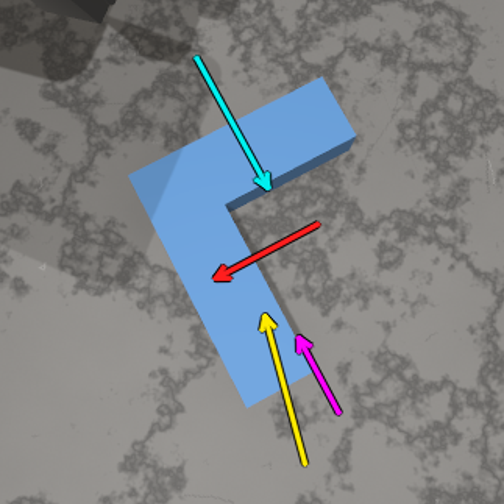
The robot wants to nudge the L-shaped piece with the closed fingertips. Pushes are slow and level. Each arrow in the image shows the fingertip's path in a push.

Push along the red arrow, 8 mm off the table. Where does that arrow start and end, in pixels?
From (317, 224) to (215, 278)

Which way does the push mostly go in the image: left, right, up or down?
left

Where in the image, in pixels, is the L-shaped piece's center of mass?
(240, 225)

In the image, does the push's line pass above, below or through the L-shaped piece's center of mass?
Below it

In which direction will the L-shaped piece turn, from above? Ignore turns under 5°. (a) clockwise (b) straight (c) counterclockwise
a
